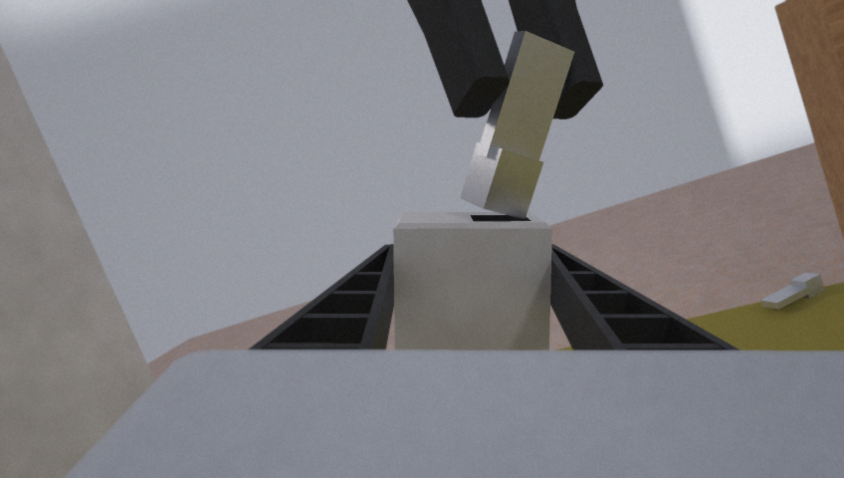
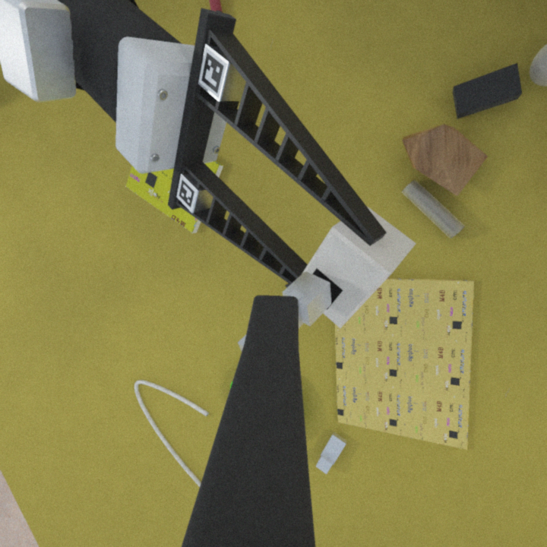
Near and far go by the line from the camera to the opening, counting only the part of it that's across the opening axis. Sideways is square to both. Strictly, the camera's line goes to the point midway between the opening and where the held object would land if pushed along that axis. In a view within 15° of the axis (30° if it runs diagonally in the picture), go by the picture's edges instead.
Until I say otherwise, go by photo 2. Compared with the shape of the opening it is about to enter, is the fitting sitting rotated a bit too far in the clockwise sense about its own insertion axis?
No
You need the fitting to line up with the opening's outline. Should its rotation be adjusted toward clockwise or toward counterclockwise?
It should be adjusted toward clockwise.
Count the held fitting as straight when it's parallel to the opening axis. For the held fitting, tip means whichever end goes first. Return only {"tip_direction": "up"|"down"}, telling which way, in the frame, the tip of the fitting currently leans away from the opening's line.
{"tip_direction": "up"}
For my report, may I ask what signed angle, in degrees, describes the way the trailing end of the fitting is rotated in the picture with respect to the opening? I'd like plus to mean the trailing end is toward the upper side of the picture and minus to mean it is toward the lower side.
-2°
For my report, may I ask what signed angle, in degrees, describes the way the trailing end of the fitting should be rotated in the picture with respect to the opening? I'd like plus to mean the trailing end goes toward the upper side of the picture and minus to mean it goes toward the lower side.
+2°
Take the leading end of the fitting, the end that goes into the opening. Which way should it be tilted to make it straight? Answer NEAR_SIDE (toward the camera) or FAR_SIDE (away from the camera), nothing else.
FAR_SIDE
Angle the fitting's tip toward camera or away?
away
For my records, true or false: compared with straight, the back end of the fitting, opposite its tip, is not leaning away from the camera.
False
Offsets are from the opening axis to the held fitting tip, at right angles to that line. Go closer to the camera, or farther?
Farther.
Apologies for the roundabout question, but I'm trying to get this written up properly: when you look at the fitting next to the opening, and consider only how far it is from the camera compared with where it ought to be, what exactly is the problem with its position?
It's too close to the camera
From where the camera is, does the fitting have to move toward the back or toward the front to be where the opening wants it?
back
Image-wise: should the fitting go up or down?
Down
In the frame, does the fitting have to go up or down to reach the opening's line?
It has to go down in the frame.
